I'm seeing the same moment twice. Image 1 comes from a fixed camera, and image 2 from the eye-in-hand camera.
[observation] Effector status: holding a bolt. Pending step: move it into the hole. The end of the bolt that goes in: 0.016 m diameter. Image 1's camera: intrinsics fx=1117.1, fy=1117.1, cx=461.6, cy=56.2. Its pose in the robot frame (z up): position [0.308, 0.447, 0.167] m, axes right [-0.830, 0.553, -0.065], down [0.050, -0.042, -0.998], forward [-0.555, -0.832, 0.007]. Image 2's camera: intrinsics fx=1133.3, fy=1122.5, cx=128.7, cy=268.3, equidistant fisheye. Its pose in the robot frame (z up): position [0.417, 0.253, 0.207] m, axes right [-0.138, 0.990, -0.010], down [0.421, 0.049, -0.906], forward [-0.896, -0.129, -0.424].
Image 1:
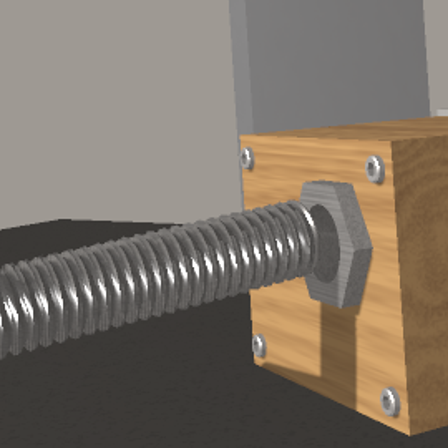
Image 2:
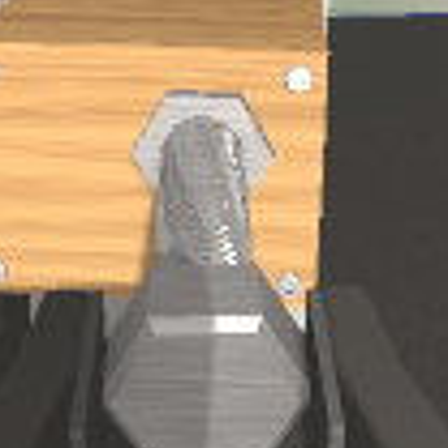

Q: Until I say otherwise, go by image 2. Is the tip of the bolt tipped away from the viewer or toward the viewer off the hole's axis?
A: toward
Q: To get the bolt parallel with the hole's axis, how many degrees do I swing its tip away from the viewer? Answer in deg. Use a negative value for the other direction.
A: 3
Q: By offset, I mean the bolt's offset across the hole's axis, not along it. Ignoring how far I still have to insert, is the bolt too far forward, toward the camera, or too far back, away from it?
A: It's too far forward.
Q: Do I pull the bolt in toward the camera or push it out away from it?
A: Push it out away from the camera, 2.1 mm.
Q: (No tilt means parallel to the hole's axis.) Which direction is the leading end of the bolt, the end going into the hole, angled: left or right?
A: left
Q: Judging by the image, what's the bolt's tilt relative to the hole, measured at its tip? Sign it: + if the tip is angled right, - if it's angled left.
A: -6°
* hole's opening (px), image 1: [321, 243]
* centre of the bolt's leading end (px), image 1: [301, 237]
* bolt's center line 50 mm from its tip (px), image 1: [56, 297]
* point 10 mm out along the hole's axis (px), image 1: [277, 250]
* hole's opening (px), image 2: [202, 156]
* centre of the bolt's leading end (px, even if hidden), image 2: [201, 154]
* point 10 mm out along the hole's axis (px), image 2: [198, 173]
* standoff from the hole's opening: 4.6 mm
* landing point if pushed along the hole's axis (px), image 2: [203, 146]
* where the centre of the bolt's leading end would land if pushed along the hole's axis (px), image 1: [321, 233]
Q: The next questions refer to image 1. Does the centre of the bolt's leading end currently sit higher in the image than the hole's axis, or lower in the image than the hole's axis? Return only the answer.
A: higher
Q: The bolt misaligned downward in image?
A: No
